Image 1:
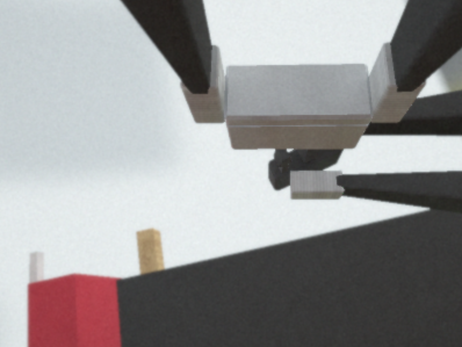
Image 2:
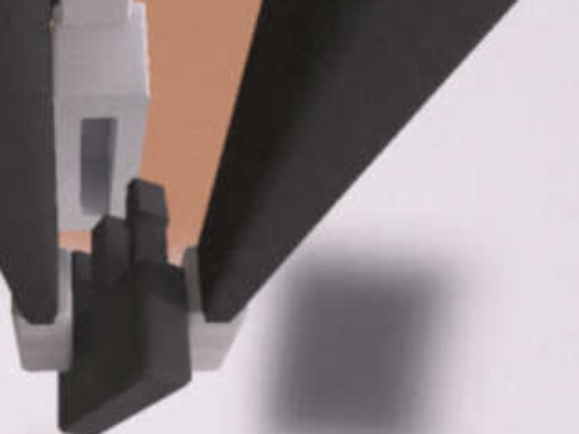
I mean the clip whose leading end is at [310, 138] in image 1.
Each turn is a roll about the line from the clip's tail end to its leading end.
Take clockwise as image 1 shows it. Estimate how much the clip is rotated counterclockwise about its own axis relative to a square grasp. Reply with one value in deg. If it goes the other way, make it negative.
+25
